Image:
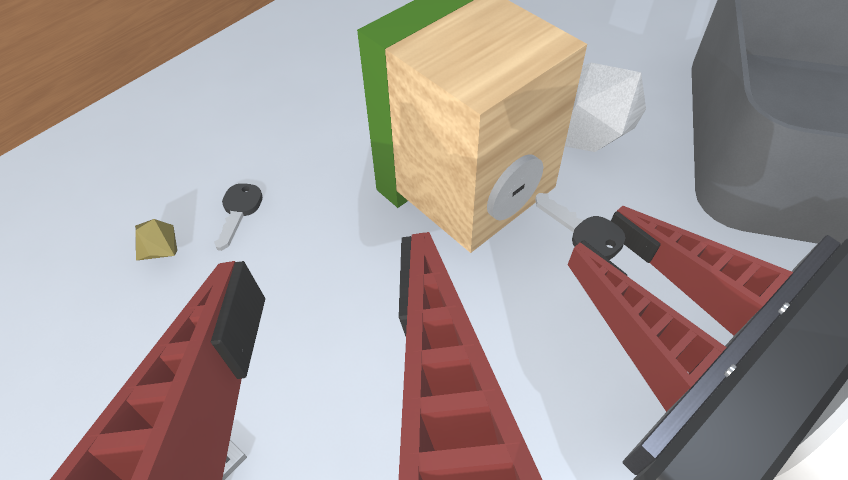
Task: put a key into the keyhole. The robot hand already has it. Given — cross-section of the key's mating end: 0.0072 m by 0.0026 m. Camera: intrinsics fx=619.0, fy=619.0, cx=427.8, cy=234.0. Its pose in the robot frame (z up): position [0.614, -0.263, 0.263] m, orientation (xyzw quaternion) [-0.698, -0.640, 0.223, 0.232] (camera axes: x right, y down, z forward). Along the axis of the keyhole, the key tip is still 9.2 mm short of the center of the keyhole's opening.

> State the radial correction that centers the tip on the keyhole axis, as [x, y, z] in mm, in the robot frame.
[0.8, -1.0, -2.8]
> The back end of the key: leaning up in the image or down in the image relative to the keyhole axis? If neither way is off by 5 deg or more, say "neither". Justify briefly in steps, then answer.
Tip at [537, 196]
30 mm back along its center line: [594, 236]
If it were straight, that would be at [594, 237]
The difference has a component of 1.7 px up in the image
At about 2.54 px/mm, that's 1.7 / 2.54 = 0.7 mm
Its back end leans asin(0.7 / 30) = 1° that way, so its tip points down in the image
Final answer: neither
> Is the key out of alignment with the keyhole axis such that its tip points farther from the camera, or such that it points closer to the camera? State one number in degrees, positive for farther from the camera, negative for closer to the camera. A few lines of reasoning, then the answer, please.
If it were straight, the key would be seen about 68° from end-on
It's seen about 67° from end-on
Its back end leans 68 - 67 = 1° closer to the camera, so its tip points farther from the camera
Final answer: 1
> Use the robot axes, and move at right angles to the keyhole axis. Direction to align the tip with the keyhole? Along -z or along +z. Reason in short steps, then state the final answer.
Move down in the image ≈ 2.7 mm, along [0.49, -0.64, -0.59]
Move farther from the camera ≈ 1.5 mm, along [-0.36, 0.47, -0.80]
z: 2.7 × -0.59 + 1.5 × -0.8 = -2.8 mm
Final answer: -z
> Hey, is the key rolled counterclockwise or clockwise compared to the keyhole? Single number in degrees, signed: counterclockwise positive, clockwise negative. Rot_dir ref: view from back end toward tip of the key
1
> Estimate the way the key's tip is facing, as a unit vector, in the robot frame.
[-0.79, -0.61, -0.03]
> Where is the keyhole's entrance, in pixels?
[518, 190]
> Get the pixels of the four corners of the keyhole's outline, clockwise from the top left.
[512, 192], [524, 183], [524, 188], [512, 197]
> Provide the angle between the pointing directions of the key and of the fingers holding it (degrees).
5
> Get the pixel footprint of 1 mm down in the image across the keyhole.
2.3
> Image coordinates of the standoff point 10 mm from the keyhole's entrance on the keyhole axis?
[536, 203]
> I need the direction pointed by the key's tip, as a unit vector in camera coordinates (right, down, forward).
[-0.68, -0.56, 0.48]
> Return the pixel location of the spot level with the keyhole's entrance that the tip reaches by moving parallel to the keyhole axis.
[521, 184]
